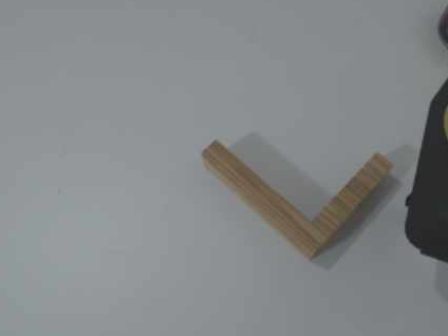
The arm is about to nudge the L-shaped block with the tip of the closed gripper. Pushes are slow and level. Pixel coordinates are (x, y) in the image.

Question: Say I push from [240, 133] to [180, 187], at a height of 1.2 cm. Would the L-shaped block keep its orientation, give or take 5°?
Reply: No
